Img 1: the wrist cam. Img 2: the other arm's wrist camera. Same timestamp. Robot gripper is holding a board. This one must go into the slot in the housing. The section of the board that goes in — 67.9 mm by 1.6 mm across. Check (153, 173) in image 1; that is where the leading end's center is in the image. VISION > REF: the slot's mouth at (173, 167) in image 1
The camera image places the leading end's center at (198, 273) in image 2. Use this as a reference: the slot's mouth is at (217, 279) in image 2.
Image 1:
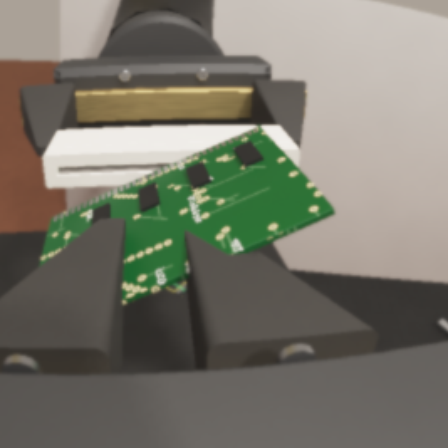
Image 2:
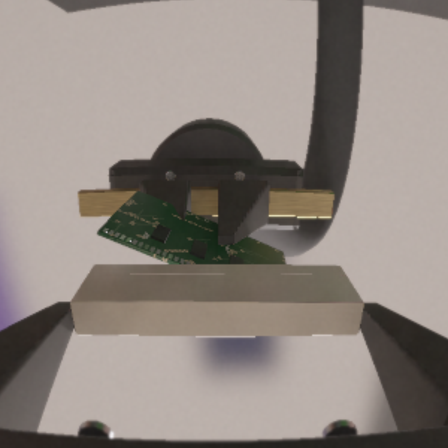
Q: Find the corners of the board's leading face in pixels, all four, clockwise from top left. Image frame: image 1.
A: (54, 215), (255, 126), (257, 131), (57, 220)
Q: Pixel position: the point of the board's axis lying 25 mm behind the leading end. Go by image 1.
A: (160, 213)
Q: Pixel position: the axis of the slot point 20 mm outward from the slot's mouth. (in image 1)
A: (177, 196)
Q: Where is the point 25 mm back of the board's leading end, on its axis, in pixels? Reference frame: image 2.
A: (205, 245)
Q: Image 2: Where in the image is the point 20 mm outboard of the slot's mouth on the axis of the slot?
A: (217, 255)
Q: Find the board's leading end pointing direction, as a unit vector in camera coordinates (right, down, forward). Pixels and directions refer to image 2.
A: [-0.01, 0.46, -0.89]
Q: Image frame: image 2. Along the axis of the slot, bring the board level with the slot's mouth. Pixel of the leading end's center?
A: (198, 276)
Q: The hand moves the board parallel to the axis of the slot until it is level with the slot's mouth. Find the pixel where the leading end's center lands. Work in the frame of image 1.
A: (153, 171)
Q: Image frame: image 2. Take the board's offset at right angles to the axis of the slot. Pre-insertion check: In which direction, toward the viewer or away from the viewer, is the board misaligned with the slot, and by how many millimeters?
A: Toward the viewer, 1 mm
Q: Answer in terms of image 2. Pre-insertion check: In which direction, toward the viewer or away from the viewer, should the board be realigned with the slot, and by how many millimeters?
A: Away from the viewer, 1 mm
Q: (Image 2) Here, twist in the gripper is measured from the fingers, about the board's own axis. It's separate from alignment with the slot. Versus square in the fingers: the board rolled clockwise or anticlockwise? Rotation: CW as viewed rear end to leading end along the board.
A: anticlockwise
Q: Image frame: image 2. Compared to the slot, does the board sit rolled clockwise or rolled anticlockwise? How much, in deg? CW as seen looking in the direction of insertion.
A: 23° anticlockwise
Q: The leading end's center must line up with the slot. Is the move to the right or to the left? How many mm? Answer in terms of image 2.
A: 6 mm right
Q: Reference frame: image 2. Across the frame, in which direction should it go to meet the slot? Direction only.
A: right
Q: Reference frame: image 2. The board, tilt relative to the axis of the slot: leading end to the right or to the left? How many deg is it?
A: 3° left
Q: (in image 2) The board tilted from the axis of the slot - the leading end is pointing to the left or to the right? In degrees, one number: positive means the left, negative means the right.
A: 3
